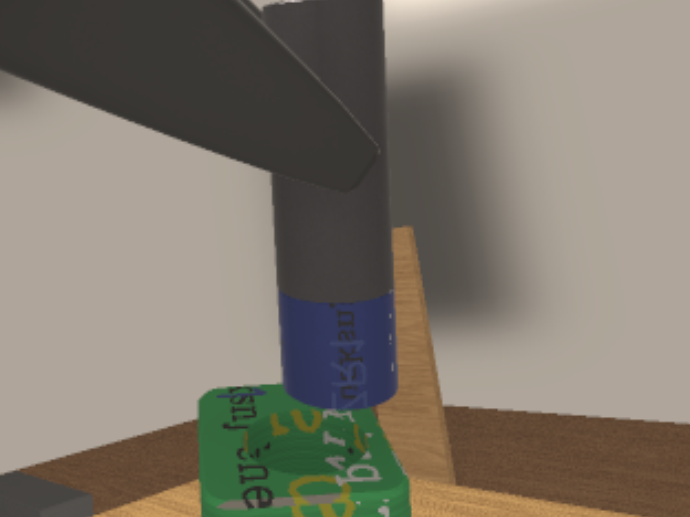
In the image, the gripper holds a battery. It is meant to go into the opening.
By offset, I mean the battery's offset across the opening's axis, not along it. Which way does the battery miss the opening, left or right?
right
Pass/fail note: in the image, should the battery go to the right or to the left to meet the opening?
To the left
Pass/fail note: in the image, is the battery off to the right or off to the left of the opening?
Off to the right
